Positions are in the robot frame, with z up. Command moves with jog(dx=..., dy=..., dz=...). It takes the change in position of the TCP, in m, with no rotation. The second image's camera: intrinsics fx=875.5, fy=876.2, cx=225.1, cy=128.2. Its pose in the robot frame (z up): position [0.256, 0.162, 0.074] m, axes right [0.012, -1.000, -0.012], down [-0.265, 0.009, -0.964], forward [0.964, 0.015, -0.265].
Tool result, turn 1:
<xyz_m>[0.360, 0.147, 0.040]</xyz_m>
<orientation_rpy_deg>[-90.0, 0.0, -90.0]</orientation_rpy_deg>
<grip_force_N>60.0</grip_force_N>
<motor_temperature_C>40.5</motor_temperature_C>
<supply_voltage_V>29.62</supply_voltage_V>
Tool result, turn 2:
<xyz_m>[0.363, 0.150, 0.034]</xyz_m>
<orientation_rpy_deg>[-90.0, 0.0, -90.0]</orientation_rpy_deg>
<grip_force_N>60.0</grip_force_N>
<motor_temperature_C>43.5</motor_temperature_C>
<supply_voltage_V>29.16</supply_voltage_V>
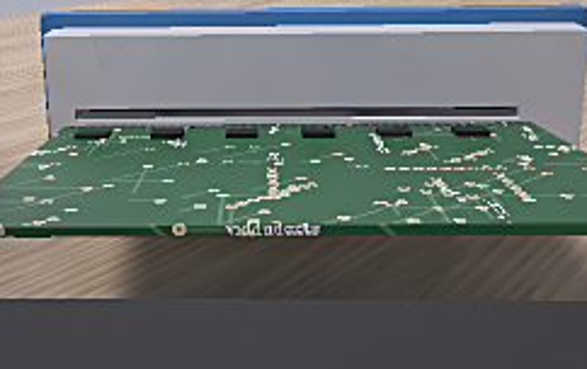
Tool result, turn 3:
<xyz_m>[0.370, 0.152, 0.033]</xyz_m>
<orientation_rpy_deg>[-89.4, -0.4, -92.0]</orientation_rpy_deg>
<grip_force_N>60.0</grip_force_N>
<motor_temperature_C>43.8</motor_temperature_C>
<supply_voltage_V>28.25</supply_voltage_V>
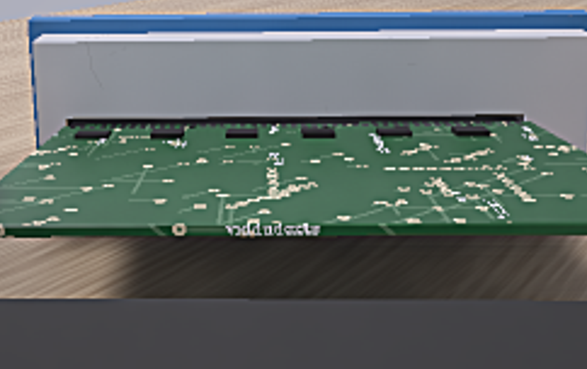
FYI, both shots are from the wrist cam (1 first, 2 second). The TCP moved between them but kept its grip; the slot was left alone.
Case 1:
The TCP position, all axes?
[0.370, 0.152, 0.033]
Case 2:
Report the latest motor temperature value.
43.8 C
